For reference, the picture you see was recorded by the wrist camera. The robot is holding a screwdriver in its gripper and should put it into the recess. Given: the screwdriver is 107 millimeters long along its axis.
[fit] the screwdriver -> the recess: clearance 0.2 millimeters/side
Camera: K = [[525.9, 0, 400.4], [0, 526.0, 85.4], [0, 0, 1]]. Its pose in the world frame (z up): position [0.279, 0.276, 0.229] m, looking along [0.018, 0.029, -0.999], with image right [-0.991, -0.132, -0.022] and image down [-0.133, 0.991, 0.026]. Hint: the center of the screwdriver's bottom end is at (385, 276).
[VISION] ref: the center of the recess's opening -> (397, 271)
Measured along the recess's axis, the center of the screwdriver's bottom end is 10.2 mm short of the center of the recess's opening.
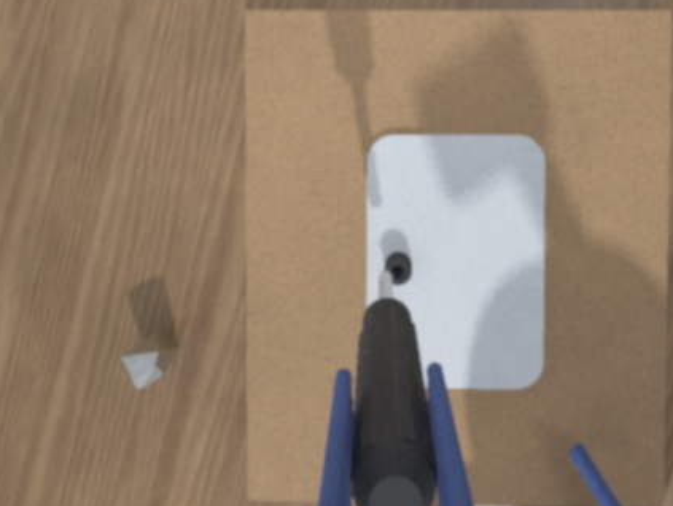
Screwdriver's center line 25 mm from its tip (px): (386, 304)
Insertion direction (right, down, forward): [0.02, -0.03, 1.00]
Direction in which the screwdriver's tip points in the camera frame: [-0.05, -0.02, 1.00]
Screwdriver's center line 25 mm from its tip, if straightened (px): (381, 305)
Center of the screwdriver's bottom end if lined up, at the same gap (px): (397, 281)
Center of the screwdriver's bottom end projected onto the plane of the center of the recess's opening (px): (386, 266)
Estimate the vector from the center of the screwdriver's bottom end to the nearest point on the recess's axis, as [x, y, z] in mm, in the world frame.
[-4.8, 1.3, 0.0]
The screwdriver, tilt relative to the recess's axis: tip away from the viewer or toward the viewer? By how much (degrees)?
0.9 degrees away
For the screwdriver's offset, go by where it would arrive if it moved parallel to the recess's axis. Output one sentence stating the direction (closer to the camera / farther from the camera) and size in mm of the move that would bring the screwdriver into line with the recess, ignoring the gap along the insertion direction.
Move it 1.5 mm farther from the camera.
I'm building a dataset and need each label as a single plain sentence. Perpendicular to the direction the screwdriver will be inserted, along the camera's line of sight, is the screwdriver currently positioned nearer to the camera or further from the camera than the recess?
It is positioned nearer to the camera.
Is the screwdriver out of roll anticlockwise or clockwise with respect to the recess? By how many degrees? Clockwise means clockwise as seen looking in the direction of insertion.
Can't tell exactly from this view: somewhere between 23.0 degrees clockwise and 6.0 degrees anticlockwise. A closer look or another angle would help.
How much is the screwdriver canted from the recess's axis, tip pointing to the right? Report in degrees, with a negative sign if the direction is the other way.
-3.9
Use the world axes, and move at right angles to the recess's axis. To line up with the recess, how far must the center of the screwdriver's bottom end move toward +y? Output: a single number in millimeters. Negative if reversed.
1.3
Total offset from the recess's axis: 5.0 mm
